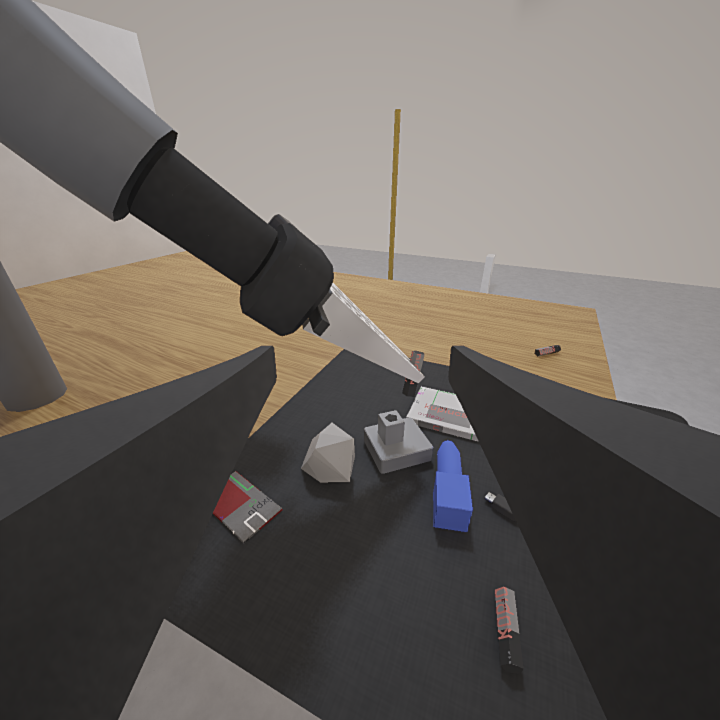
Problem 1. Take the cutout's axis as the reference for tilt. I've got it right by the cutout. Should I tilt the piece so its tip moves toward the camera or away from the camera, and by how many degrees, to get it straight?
Tip away from the camera, 14°

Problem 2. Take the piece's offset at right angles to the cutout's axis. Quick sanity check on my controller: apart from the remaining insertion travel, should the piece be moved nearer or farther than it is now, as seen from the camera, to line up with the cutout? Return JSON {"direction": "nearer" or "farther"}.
{"direction": "nearer"}

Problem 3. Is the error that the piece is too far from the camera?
Yes

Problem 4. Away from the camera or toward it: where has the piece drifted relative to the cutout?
Away from it

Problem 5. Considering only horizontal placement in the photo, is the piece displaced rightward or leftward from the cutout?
It's displaced rightward.

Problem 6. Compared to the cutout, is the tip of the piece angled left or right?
Left.

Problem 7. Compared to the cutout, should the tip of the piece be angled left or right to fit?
Right.

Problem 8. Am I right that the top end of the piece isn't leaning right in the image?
No
